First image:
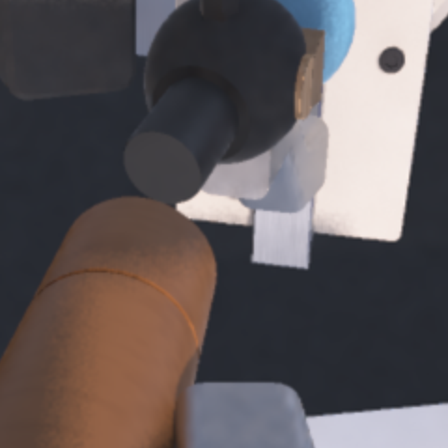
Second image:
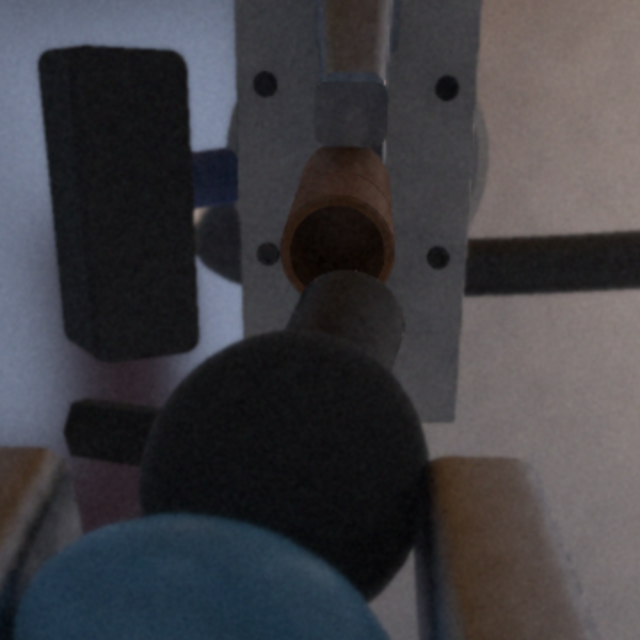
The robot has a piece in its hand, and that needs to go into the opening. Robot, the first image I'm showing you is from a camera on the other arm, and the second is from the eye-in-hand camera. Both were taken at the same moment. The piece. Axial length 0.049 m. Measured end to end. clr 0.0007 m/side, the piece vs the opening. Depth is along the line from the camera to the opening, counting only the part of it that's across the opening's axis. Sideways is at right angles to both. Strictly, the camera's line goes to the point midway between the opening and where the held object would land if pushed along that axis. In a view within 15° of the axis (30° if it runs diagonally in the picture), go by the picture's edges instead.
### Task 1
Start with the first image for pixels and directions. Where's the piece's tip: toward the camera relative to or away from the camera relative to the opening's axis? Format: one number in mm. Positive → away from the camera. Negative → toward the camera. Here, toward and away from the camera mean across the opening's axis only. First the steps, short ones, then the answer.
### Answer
The first image: tip at (161, 169), opening at (138, 267)
The second image: tip at (352, 315), opening at (337, 253)
Let g be the gap along the axis, d the offset away from the first image's camera, and s the offset to the right in the first image
s ≈ -1.4 mm
In the first image it looks 11.9 mm out along the axis: 0.5 g - 0.87 d - 0.01 s = 11.9
In the second image it looks 2.1 mm across the axis (right is positive): 0.9 d + 0.44 s = 2.1
Solving: g = 29.0 mm, d = 3.0 mm
So: 3.0
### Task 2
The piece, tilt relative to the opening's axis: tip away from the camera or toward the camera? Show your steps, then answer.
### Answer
Tip at (161, 169)
30 mm back along its center line: (245, 52)
If it were straight, that would be at (193, 88)
The difference has a component of 57.5 px toward the camera
At about 7.01 px/mm, that's 57.5 / 7.01 = 8.2 mm
Its tail end leans asin(8.2 / 30) = 16° that way, so its tip points away from the camera
So: away
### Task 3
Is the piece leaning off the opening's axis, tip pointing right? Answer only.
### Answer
no
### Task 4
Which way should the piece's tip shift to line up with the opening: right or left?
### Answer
right
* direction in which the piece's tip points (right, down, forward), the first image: [-0.37, 0.68, -0.63]
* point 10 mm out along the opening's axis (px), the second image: (334, 278)
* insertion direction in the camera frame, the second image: [0.01, -0.48, 0.87]
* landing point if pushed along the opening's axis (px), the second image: (356, 235)
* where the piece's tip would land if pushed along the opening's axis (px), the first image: (115, 288)
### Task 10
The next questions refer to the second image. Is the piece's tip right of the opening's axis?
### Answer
yes
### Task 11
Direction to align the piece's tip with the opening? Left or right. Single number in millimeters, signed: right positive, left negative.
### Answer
-2.2
